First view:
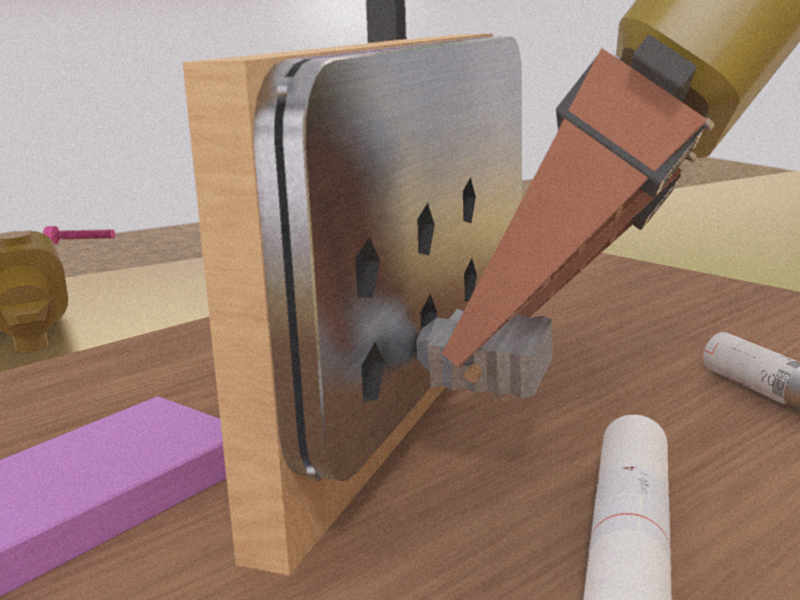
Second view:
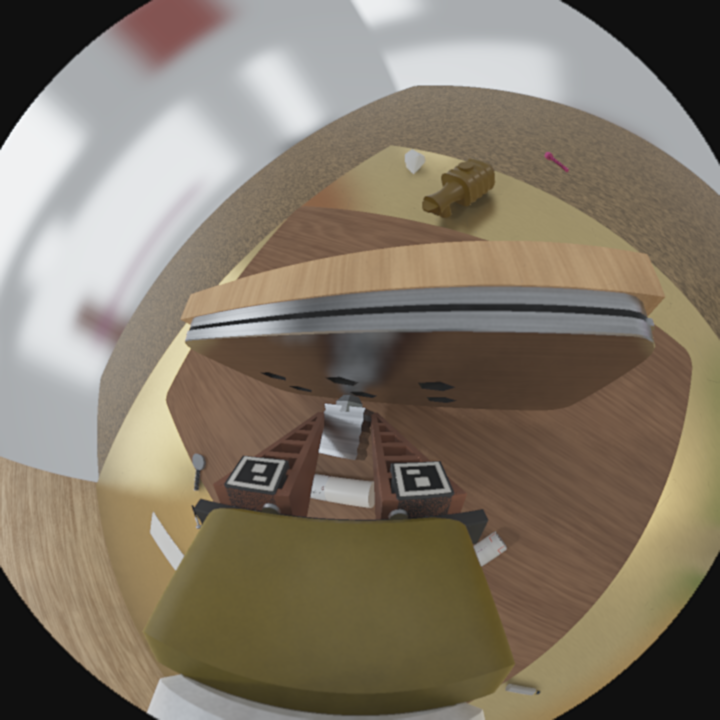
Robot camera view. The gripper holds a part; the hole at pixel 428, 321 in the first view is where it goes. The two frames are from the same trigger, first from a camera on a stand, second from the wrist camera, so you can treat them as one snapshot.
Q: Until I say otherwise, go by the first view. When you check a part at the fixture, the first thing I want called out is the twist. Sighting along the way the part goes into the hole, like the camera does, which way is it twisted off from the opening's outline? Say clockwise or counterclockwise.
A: counterclockwise
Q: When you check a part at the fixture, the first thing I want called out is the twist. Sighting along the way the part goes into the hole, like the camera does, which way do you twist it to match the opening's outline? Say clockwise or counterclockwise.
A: clockwise
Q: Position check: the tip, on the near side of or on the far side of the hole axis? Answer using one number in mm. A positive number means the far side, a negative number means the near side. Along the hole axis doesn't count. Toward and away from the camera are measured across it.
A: -7
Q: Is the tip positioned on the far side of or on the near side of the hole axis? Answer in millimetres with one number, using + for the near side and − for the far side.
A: 7
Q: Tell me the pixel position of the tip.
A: (421,344)
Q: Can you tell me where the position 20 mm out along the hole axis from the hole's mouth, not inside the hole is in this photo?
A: (496,327)
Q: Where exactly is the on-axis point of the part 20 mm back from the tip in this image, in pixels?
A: (491,351)
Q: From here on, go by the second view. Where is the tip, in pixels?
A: (351,396)
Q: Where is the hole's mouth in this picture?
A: (363,394)
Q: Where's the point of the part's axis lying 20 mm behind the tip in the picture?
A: (345,431)
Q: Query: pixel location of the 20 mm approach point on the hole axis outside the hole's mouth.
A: (357,431)
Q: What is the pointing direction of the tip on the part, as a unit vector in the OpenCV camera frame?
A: [0.16, -0.94, 0.31]
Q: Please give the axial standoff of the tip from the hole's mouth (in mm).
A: 1
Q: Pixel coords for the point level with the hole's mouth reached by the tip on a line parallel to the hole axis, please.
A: (351,395)
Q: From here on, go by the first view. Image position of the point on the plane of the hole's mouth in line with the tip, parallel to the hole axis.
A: (418,344)
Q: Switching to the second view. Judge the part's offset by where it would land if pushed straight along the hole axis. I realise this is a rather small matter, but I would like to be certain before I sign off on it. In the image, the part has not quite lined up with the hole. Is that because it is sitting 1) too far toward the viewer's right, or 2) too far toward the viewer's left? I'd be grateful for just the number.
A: 2
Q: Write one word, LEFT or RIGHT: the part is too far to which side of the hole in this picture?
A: LEFT
